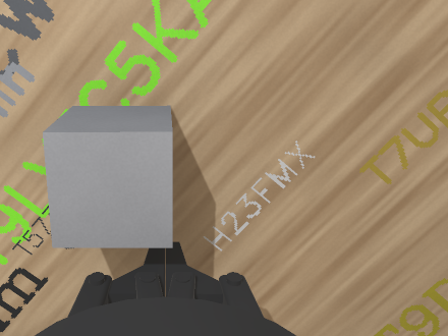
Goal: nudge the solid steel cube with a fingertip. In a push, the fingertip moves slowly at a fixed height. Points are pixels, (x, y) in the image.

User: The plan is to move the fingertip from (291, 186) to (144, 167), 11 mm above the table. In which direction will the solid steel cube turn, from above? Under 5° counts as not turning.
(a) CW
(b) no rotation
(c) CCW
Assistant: b
